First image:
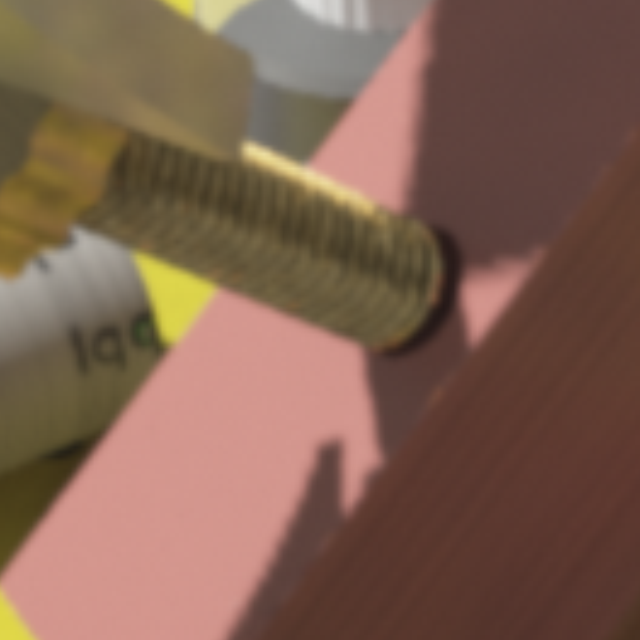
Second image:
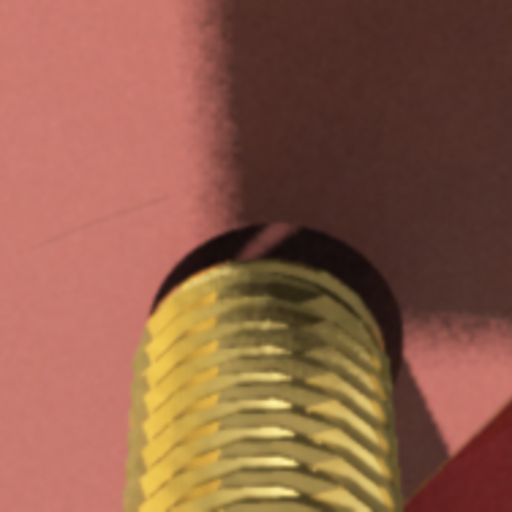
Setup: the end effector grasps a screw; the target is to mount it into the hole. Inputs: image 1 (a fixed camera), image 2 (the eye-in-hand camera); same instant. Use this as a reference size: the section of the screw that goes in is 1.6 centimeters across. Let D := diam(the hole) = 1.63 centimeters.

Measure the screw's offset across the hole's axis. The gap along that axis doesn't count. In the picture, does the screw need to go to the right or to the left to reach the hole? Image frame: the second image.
It needs to go to the right.
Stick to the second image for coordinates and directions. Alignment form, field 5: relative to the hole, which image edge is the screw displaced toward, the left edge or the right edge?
Left edge
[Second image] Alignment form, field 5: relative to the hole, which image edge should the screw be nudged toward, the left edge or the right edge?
Right edge
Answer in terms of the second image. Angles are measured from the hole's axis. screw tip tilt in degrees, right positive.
-3
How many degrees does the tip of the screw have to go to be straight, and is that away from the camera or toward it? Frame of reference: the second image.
5°, away from the camera
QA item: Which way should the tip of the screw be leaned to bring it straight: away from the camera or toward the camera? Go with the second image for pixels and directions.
The tip should be leaned 5° away from the camera.
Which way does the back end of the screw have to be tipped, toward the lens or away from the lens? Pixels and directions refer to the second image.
Toward the lens
